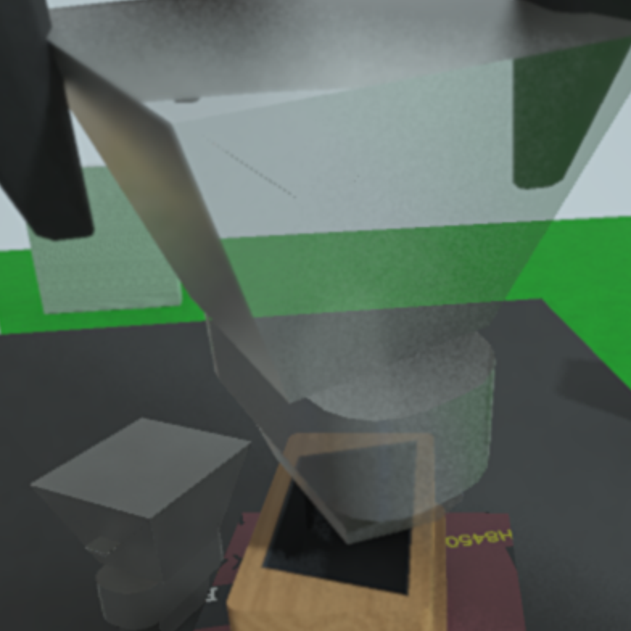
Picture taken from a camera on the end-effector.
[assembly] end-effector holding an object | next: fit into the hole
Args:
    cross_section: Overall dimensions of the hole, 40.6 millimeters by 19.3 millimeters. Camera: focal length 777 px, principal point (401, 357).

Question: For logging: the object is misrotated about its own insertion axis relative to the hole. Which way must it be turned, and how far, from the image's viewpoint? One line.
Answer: clockwise 37 degrees
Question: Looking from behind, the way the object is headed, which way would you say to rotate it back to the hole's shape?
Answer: Clockwise.
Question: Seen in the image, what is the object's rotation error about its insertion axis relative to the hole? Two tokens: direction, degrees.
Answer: anticlockwise 37
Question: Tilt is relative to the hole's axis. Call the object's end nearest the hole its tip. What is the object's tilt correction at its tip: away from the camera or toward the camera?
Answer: The tip needs 12° toward the camera.
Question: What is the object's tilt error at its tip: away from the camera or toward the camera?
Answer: The tip is off by 12° away from the camera.
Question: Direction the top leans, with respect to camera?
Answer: Toward the camera.
